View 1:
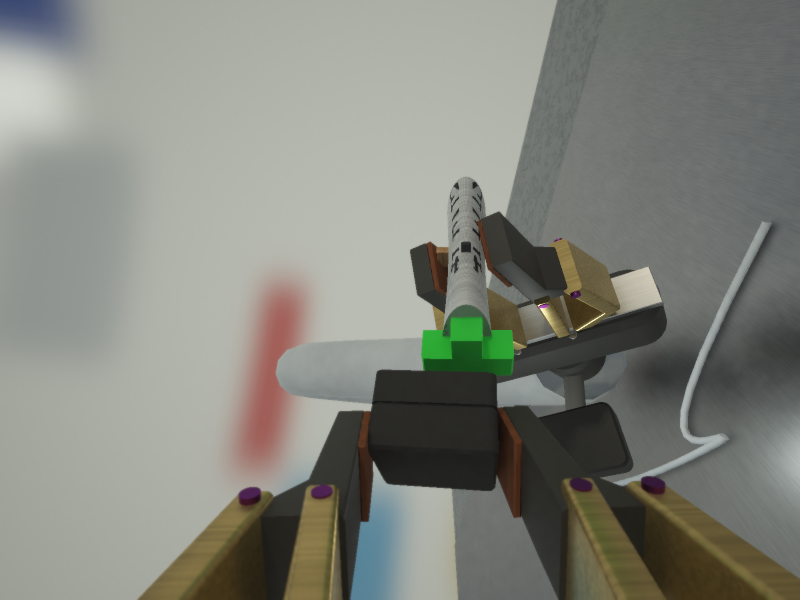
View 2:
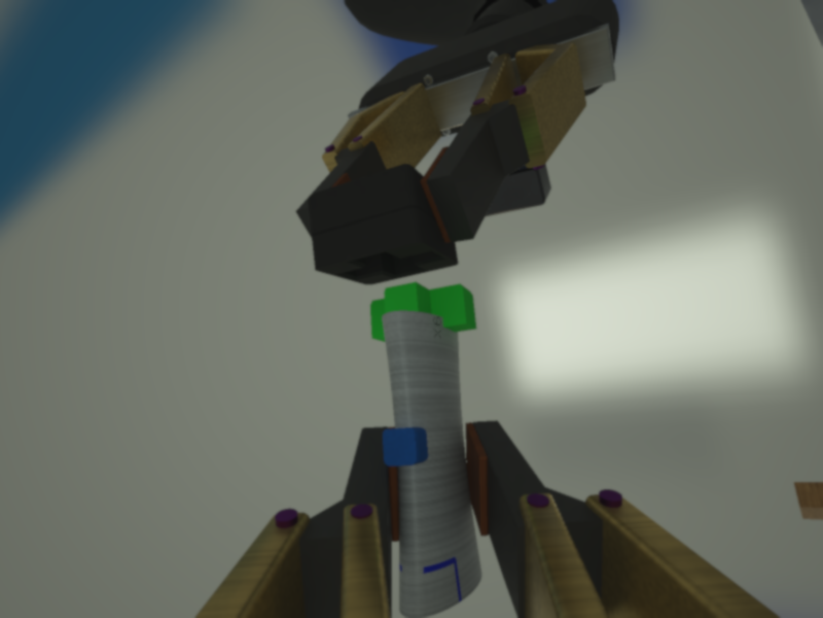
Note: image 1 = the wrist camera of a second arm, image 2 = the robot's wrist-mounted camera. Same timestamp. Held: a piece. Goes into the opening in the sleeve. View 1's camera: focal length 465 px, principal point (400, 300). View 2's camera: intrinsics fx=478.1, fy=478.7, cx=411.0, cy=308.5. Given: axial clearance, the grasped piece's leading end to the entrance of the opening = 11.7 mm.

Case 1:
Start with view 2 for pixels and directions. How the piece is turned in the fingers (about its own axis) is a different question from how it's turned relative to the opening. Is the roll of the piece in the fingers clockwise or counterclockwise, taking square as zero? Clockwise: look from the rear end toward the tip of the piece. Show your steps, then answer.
Across its tip, its midline runs from (379, 303) to (465, 287)
Square in the fingers, that would run from (374, 298) to (467, 292)
So it's rolled about 26° counterclockwise
=> Counterclockwise
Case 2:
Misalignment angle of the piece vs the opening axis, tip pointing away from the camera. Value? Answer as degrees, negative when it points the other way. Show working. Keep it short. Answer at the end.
Tip at (420, 295)
50 mm back along its center line: (433, 458)
If it were straight, that would be at (443, 456)
The difference has a component of 2.3 px toward the camera
At about 0.53 px/mm, that's 2.3 / 0.53 = 4.3 mm
Its rear end leans asin(4.3 / 50) = 5° that way, so its tip points away from the camera
=> 5
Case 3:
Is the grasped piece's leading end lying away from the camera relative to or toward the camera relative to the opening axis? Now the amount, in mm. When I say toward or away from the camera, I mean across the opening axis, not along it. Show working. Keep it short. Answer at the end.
View 2: tip at (420, 295), opening at (390, 266)
View 1: tip at (467, 367), opening at (438, 397)
Let g be the gap along the axis, d the offset away from view 2's camera, and s the offset to the right in view 2
s ≈ 8.5 mm
In view 2 it looks 10.4 mm out along the axis: 0.97 g + 0.24 d - 0.01 s = 10.4
In view 1 it looks 9.2 mm across the axis (right is positive): -0.47 d + 0.88 s = 9.2
Solving: g = 11.7 mm, d = -3.7 mm
=> Toward, 3.7 mm
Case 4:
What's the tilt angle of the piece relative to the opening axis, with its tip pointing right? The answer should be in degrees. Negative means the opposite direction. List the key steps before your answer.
Tip at (420, 295)
50 mm back along its center line: (433, 458)
If it were straight, that would be at (443, 456)
The difference has a component of 9.9 px left
At about 3.34 px/mm, that's 9.9 / 3.34 = 3.0 mm
Its rear end leans asin(3.0 / 50) = 3° that way, so its tip points right
=> 3
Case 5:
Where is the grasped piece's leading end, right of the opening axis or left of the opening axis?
Right
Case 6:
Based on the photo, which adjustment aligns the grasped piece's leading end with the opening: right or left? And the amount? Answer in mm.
Left, 8.5 mm
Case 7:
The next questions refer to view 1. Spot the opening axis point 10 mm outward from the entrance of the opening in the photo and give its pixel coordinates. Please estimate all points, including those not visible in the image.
(440, 370)
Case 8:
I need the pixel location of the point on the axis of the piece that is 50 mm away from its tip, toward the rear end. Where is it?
(466, 267)
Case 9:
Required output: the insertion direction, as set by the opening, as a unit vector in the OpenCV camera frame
[-0.10, 0.80, -0.59]
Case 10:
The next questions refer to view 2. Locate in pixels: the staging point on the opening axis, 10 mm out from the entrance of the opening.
(394, 296)
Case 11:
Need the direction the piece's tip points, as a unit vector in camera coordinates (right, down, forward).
[-0.07, -0.97, 0.24]
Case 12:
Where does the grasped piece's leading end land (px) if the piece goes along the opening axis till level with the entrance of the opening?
(415, 260)
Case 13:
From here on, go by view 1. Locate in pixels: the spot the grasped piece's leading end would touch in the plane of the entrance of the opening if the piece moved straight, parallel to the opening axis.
(466, 398)
